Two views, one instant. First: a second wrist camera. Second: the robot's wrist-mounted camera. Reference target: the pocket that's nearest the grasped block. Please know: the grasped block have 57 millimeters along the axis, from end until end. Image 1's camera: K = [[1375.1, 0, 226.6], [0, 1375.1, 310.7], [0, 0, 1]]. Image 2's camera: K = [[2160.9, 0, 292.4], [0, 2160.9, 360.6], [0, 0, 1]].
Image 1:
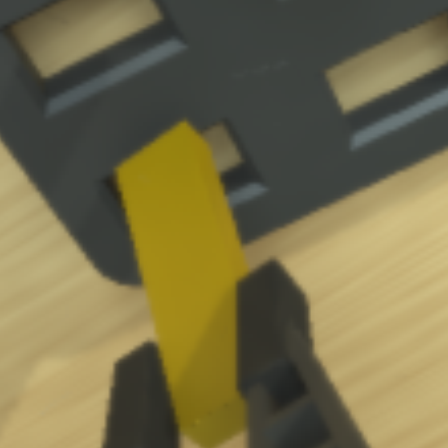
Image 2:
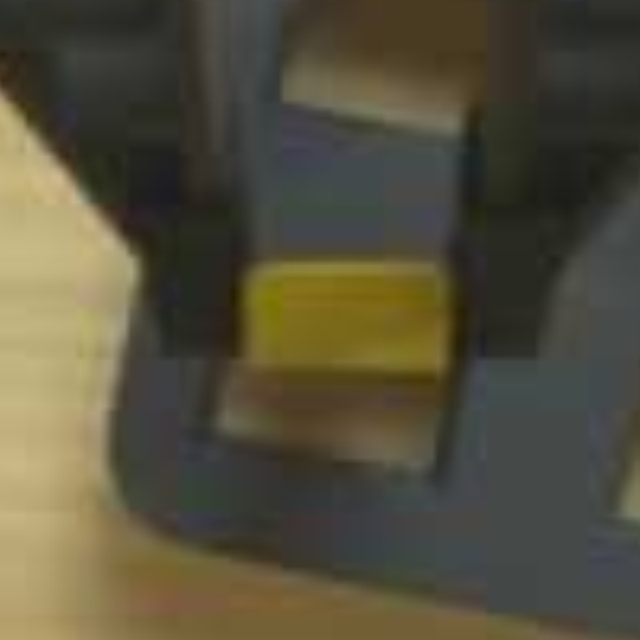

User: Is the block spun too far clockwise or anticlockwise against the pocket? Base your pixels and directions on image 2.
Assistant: anticlockwise
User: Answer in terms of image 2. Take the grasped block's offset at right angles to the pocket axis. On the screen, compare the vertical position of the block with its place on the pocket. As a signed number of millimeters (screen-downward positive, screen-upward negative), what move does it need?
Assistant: +8 mm
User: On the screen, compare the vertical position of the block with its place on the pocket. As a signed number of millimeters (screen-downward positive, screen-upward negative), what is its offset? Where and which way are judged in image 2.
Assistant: -8 mm
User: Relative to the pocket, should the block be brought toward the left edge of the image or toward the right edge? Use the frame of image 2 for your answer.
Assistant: It should be brought toward the left edge.
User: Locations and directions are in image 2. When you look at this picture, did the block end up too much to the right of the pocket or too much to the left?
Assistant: right
